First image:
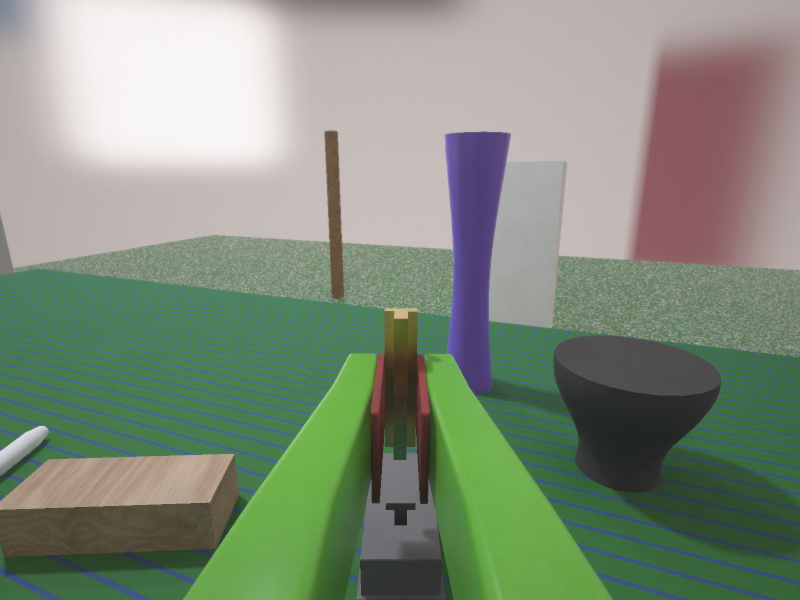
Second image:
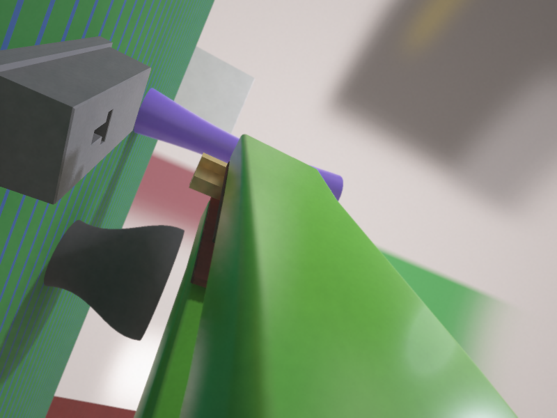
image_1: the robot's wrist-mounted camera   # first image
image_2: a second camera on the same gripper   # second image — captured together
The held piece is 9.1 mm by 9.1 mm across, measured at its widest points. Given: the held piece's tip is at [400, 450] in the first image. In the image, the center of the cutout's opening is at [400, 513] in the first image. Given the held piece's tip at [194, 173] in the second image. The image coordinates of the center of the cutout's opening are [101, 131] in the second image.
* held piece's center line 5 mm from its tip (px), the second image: [212, 181]
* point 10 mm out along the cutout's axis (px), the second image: [143, 149]
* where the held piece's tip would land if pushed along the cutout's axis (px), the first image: [400, 517]
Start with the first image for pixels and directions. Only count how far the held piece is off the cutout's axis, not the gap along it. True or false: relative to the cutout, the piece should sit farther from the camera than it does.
True
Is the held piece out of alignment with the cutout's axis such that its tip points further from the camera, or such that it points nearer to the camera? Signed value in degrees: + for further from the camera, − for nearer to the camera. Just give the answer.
0
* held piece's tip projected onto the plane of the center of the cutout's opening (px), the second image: [98, 133]
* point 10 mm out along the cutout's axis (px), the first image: [400, 486]
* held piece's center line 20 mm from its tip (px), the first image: [400, 388]
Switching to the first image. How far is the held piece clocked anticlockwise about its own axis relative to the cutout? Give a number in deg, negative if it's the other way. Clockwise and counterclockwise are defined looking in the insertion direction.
0
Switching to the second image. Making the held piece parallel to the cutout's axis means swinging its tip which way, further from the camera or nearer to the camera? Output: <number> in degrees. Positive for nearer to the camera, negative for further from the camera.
0
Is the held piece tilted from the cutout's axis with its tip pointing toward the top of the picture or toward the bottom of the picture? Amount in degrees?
0°
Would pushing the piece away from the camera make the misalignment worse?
No
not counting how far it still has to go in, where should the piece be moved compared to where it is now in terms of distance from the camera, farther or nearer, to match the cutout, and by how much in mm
farther, 1.4 mm
